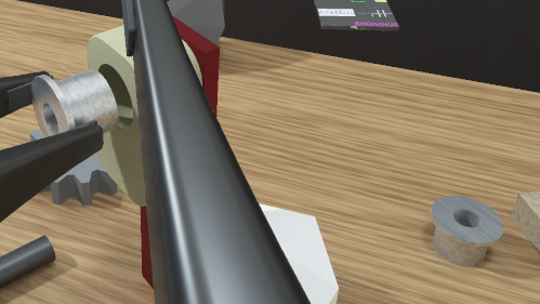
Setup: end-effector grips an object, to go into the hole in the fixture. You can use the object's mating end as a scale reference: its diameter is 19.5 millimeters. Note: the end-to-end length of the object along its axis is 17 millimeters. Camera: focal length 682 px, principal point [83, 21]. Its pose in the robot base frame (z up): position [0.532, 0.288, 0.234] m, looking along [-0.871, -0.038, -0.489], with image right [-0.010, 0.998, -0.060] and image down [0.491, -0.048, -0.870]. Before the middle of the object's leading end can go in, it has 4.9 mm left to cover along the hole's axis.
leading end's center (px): [101, 99]
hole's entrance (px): [114, 96]
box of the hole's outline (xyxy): [97, 63, 133, 128]
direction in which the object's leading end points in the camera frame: [0.87, -0.29, 0.40]
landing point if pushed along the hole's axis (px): [115, 94]

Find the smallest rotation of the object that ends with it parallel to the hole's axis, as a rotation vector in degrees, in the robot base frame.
[0, 0, 0]

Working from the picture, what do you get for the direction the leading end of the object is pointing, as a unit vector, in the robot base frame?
[-0.50, 0.87, 0.00]

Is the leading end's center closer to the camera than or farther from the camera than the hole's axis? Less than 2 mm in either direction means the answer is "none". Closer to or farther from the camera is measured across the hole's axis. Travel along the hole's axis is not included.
none

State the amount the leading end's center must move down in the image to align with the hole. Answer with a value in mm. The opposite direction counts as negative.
+0.5
